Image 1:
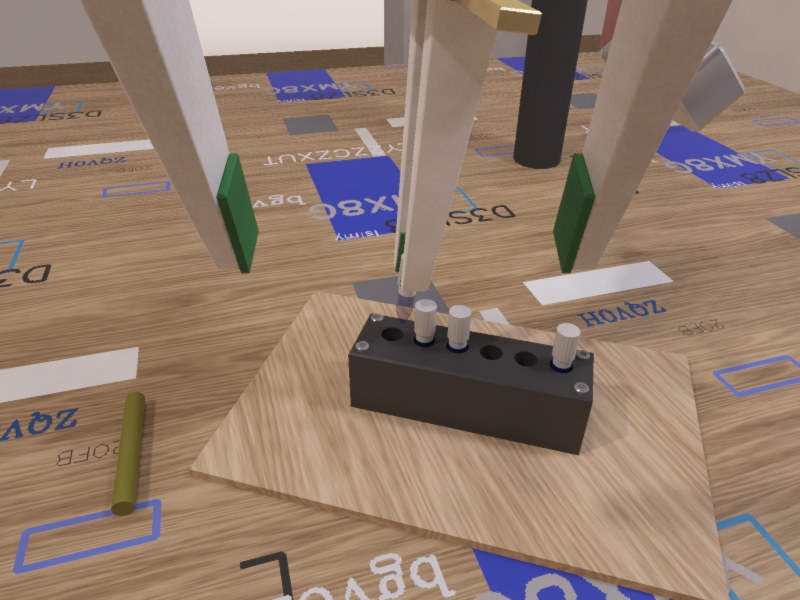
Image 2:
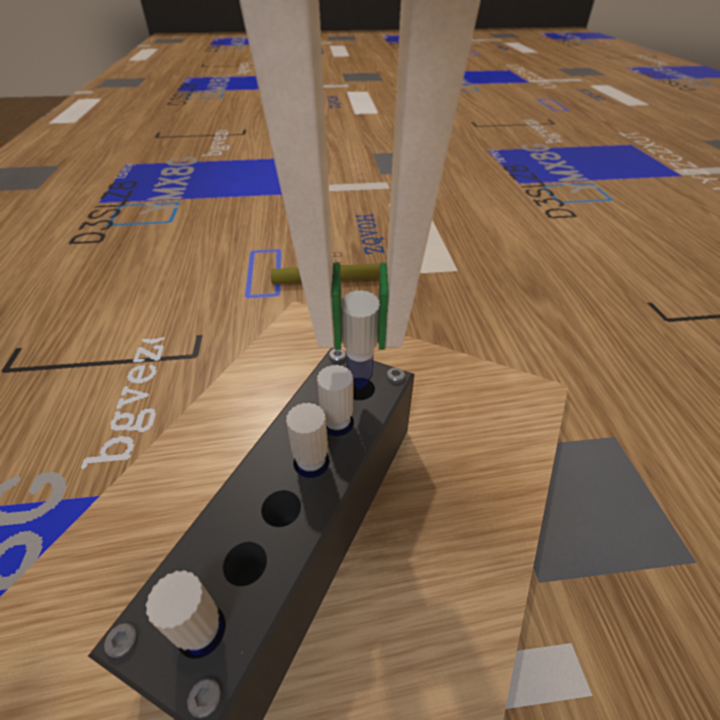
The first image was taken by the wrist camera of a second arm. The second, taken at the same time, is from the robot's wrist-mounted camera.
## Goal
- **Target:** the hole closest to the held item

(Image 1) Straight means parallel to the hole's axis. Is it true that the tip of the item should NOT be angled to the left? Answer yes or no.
yes

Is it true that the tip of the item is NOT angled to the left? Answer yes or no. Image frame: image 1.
no

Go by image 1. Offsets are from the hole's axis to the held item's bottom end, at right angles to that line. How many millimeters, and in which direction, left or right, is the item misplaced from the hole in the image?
4.9 mm, right

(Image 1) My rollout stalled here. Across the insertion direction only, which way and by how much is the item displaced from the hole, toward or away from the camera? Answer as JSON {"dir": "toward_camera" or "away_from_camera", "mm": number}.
{"dir": "away_from_camera", "mm": 1.0}

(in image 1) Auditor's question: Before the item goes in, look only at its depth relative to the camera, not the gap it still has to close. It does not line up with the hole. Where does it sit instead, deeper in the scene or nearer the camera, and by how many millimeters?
Deeper in the scene, 1.0 mm

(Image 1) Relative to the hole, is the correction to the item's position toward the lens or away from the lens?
Toward the lens
